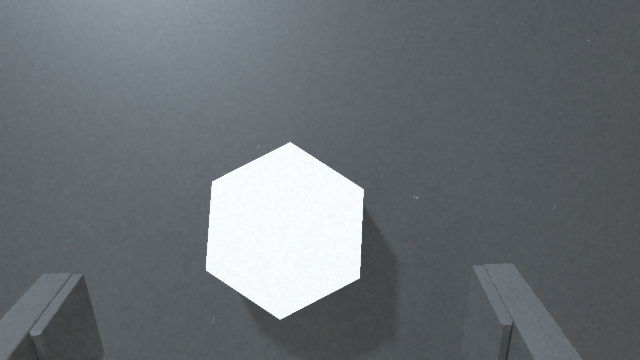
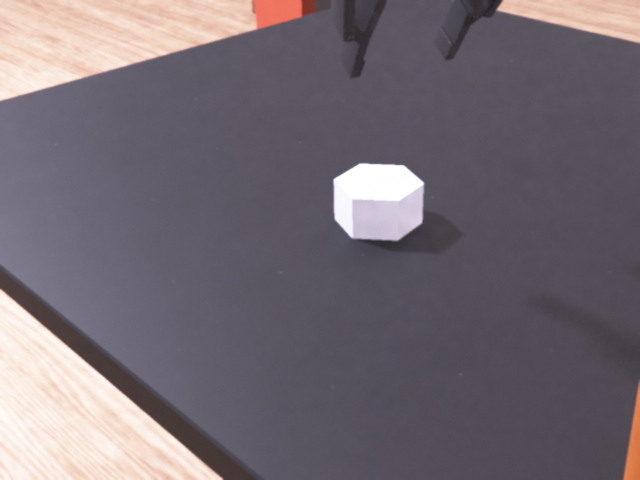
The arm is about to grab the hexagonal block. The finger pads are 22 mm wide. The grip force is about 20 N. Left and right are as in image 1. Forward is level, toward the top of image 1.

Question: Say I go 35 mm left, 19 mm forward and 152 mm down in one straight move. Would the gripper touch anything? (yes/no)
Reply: yes
